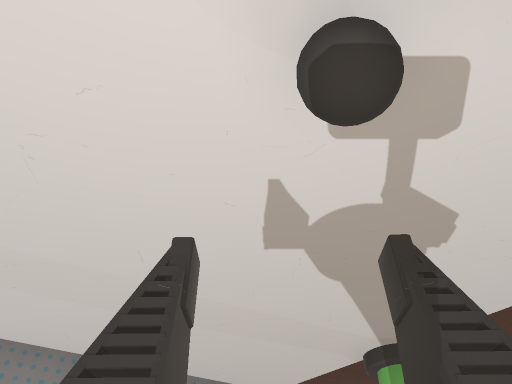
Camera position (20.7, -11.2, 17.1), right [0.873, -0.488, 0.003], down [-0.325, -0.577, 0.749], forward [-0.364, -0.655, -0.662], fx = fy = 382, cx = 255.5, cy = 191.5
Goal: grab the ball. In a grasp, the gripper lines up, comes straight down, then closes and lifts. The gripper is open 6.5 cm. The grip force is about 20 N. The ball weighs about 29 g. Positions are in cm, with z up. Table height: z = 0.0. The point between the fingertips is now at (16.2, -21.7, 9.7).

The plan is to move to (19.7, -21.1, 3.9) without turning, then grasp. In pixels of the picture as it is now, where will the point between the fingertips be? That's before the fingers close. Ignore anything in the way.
(352, 97)

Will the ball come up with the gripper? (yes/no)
no

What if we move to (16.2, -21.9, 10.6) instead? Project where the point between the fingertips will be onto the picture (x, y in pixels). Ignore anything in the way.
(293, 273)

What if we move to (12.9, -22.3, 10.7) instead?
(219, 302)
